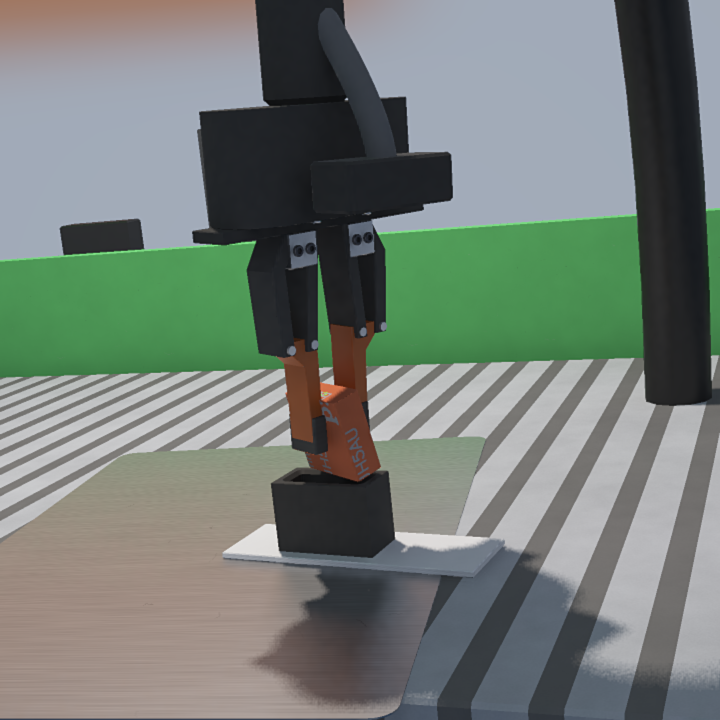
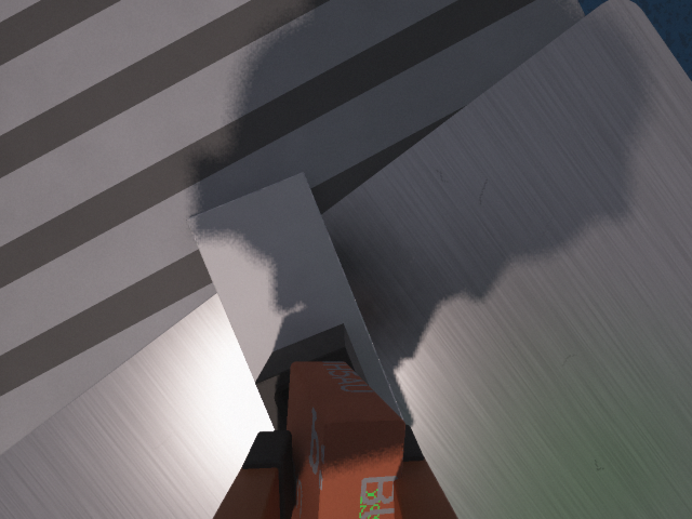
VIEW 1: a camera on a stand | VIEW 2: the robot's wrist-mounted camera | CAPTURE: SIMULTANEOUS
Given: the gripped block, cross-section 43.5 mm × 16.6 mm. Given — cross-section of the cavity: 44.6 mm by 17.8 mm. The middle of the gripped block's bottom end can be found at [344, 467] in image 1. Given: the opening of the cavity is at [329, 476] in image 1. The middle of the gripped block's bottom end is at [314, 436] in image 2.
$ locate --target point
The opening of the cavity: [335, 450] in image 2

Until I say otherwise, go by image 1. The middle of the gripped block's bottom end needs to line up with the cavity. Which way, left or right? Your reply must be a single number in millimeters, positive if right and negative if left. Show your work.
Leading end at [344, 467], cavity at [329, 476]
Gap along the axis ≈ 4.5 mm
Pushed straight in, it lands at [345, 475]
Its miss has a component of 16.2 px right
Scale that way ≈ 1.9 px/mm
Offset = 16.2 / 1.9 = 8.5 mm
Answer: -8.5
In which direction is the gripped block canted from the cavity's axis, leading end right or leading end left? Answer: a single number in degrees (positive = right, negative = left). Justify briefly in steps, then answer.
Leading end at [344, 467]
30 mm back along its center line: [328, 416]
If it were straight, that would be at [338, 412]
The difference has a component of 10.8 px left
At about 1.92 px/mm, that's 10.8 / 1.92 = 5.6 mm
Its back end leans asin(5.6 / 30) = 11° that way, so its leading end points right
Answer: 11
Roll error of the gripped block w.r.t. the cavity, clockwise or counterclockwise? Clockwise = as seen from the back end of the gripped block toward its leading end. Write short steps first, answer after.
Across its leading end, its midline runs from [333, 474] to [356, 459]
Matched to the cavity, that would run from [338, 475] to [351, 459]
So it's rolled about 26° clockwise
Answer: Clockwise
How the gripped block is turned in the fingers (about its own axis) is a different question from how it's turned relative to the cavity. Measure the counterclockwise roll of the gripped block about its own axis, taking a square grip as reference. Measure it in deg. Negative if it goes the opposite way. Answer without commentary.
-6
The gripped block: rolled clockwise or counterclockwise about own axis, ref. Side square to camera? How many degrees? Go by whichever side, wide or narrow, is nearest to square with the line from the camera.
Counterclockwise, 32 degrees
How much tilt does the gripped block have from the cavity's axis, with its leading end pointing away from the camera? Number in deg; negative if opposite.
9
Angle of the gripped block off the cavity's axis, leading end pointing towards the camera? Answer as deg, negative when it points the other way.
-9
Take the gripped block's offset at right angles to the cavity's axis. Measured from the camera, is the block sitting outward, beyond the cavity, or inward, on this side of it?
Inward
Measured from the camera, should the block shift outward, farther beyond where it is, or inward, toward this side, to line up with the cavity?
Outward
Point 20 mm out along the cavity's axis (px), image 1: [325, 440]
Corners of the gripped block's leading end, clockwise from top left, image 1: [308, 467], [331, 453], [382, 466], [358, 482]
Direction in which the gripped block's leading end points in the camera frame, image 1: [0.28, 0.90, 0.34]
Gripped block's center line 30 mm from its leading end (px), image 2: [340, 490]
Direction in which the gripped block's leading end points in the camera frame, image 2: [-0.26, -0.05, 0.97]
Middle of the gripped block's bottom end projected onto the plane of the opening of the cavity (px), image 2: [315, 429]
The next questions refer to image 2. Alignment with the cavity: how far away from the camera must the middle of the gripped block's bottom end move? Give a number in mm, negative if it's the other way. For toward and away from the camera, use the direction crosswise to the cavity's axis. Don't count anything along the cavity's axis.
5.9
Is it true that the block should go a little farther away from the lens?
Yes
